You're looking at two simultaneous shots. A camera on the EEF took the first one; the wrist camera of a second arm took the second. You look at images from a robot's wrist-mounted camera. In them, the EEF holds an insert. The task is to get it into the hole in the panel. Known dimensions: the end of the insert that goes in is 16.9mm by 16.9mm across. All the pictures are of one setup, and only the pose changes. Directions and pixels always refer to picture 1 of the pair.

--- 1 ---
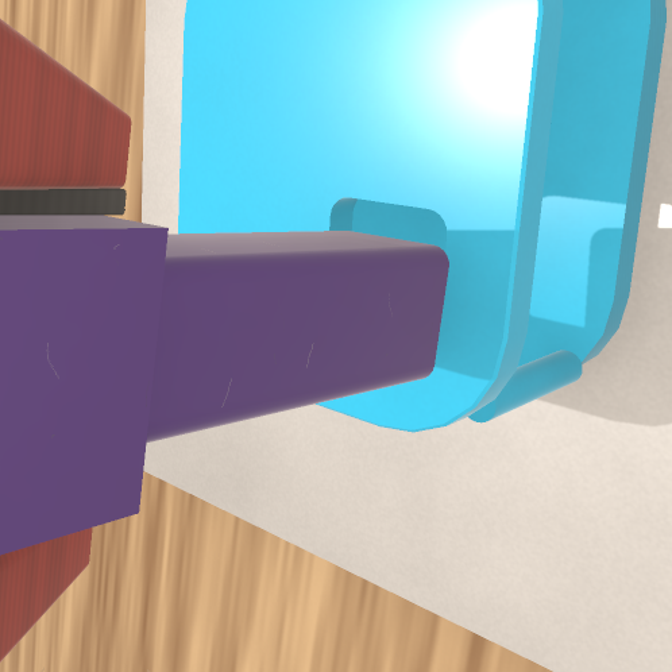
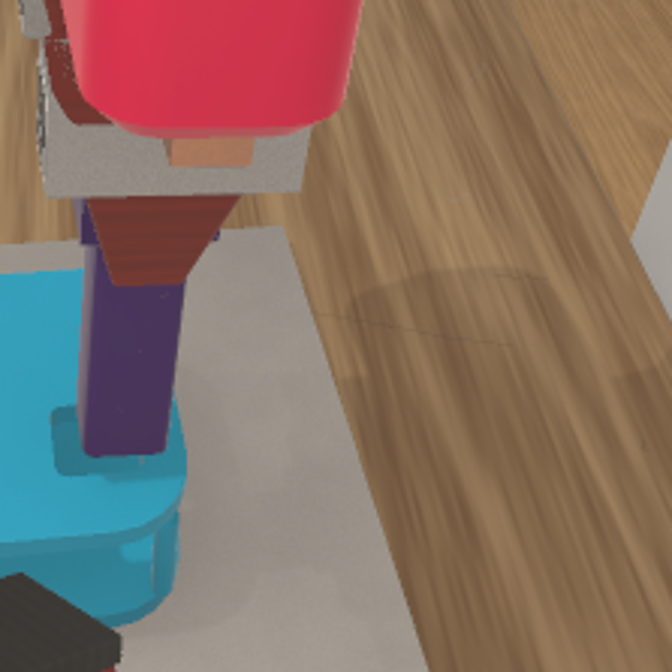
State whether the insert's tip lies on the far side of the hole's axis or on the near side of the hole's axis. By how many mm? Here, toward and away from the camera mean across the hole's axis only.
3 mm to the near side

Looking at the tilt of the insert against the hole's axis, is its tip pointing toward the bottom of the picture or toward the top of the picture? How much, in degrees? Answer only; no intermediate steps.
5° down
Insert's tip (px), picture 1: x=379, y=302
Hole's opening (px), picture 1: x=382, y=268

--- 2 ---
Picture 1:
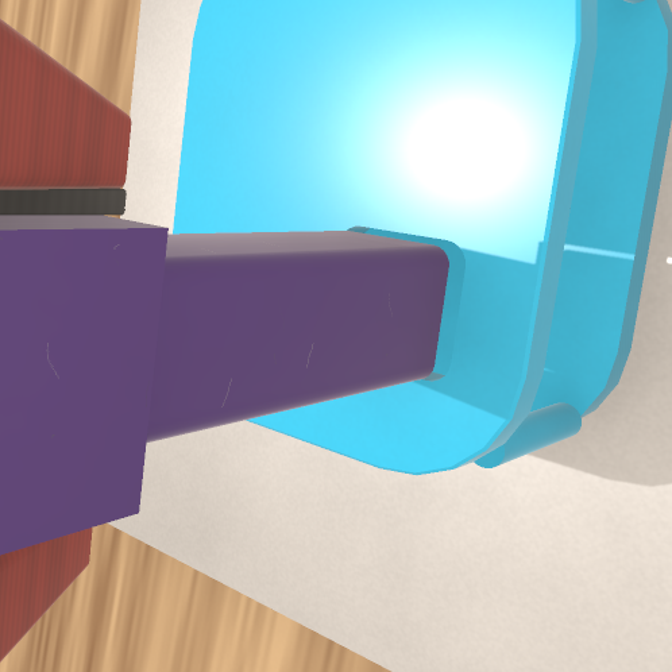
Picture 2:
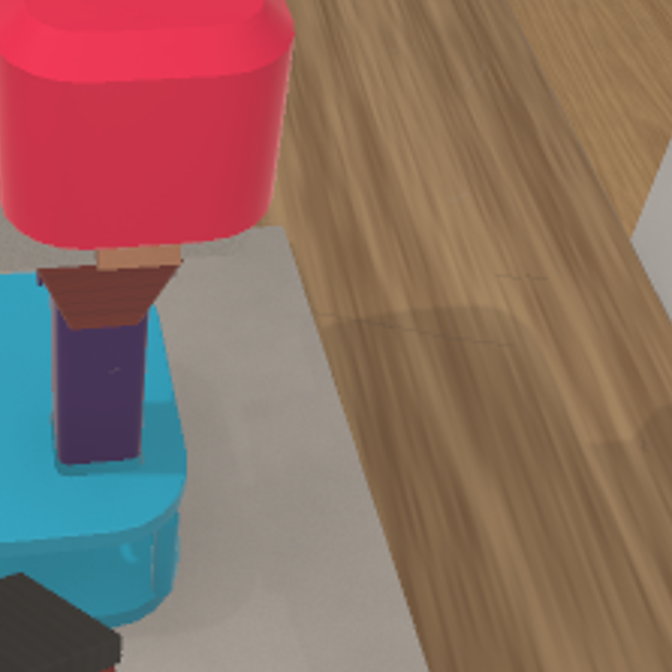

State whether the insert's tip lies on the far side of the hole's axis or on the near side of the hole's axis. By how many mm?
0 mm

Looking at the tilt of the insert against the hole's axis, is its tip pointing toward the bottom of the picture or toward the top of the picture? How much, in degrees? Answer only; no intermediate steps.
0°
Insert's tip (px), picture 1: x=379, y=302
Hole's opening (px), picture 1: x=392, y=301

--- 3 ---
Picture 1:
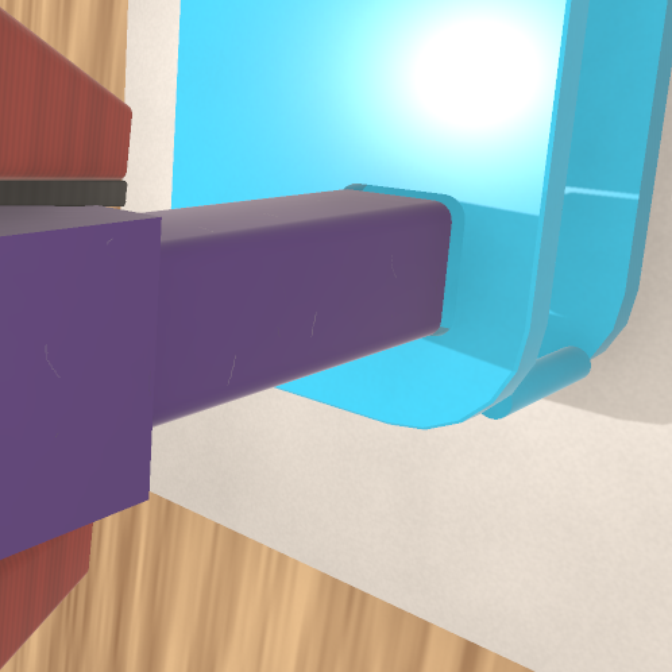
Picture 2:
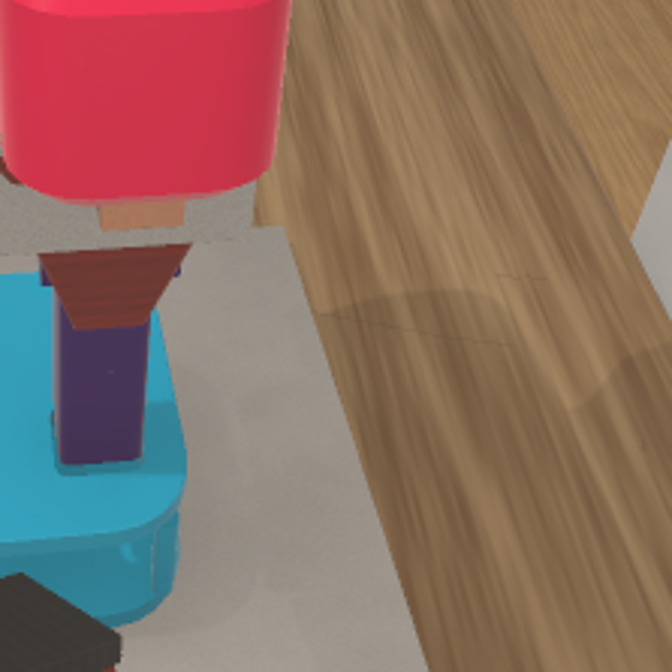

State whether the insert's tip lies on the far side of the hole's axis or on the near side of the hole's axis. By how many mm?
0 mm

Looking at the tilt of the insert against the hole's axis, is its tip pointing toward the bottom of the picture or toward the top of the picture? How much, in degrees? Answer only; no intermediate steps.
0°
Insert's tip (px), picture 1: x=383, y=260
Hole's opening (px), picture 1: x=393, y=258

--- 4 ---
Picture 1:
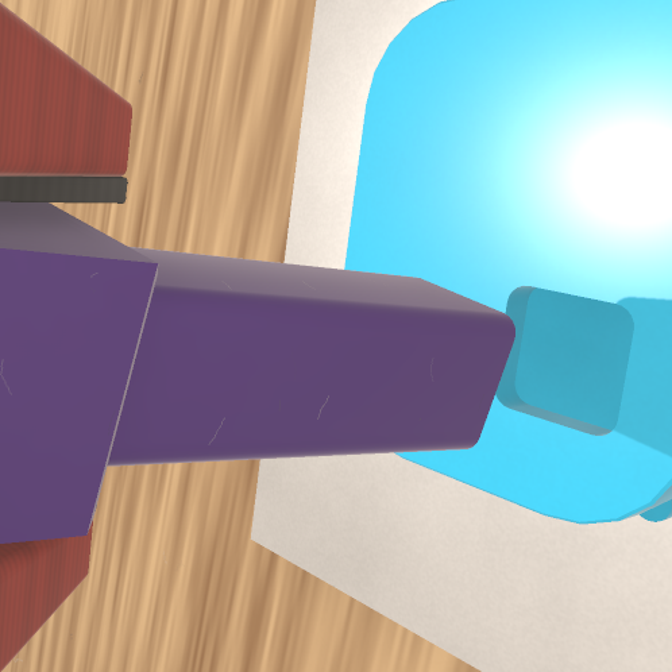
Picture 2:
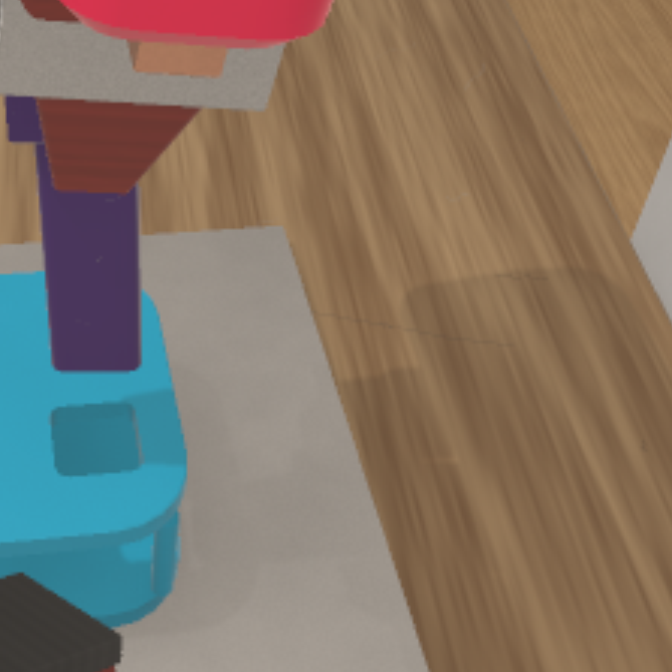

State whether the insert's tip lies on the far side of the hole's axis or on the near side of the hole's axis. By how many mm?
1 mm to the near side

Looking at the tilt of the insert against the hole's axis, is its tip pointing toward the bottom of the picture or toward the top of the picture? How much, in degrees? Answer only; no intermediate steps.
5° down
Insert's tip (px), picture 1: x=438, y=360
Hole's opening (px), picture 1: x=559, y=358

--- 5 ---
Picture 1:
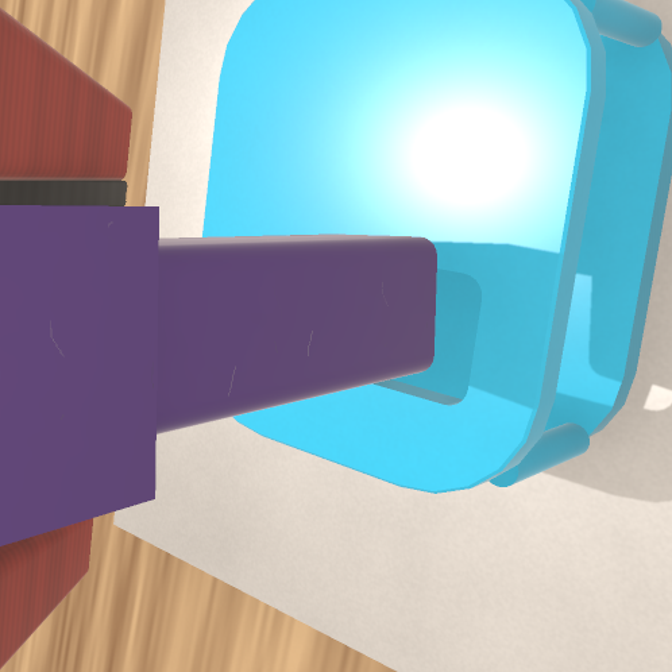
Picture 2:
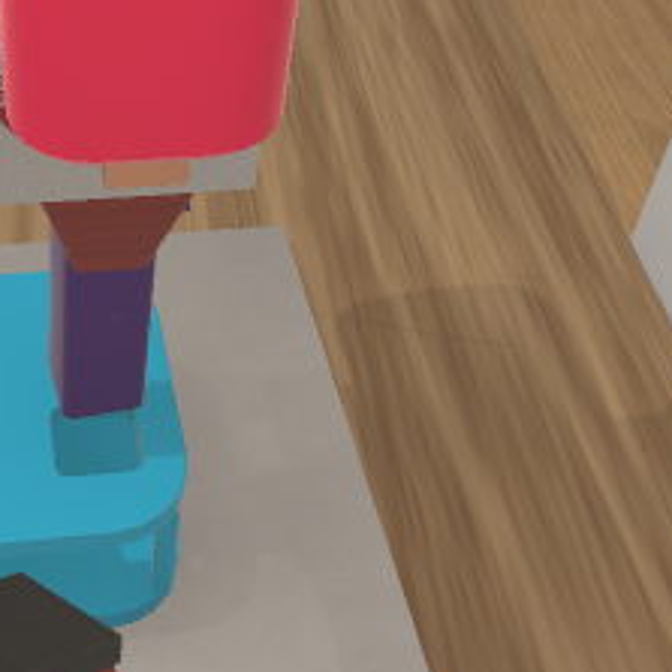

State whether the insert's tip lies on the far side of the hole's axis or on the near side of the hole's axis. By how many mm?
2 mm to the near side

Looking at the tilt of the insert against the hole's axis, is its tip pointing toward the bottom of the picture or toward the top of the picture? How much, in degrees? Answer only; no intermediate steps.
0°
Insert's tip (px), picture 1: x=373, y=301
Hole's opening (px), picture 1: x=412, y=329
